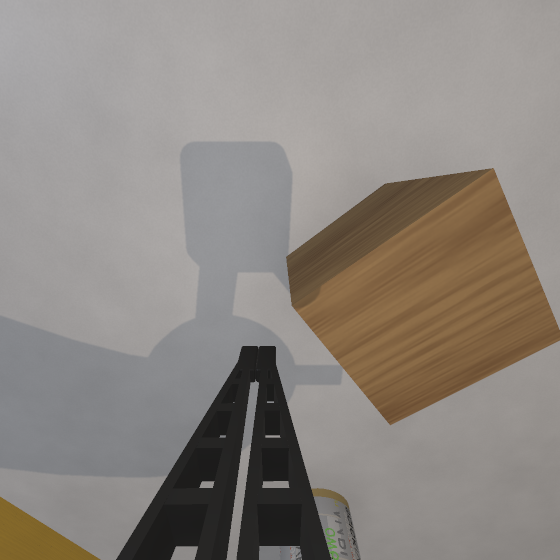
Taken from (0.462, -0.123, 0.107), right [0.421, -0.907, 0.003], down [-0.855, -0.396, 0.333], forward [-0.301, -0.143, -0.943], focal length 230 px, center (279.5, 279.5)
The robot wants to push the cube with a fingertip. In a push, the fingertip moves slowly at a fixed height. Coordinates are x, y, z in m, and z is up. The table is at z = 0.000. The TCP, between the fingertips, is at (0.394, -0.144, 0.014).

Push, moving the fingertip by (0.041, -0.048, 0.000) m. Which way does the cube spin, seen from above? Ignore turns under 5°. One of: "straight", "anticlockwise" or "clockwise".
anticlockwise

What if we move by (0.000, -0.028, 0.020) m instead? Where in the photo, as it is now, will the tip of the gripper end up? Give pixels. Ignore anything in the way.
(316, 404)

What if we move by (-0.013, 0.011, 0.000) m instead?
(228, 364)
